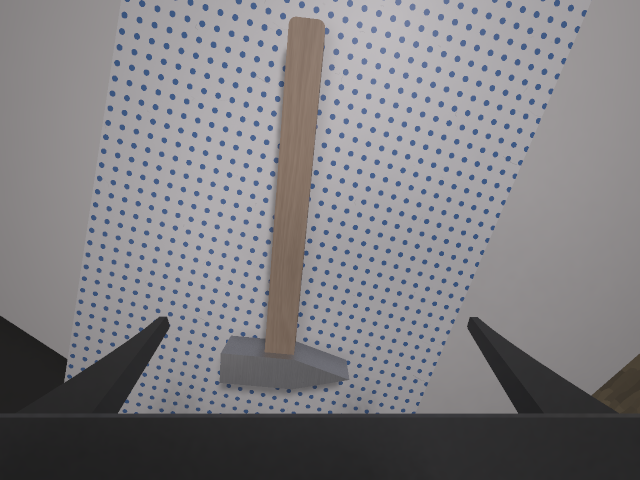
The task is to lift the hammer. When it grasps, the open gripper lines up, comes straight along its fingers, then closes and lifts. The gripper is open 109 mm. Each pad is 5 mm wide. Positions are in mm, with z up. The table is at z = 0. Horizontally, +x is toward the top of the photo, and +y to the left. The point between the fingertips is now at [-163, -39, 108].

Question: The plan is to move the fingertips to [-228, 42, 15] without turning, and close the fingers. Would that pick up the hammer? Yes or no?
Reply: No
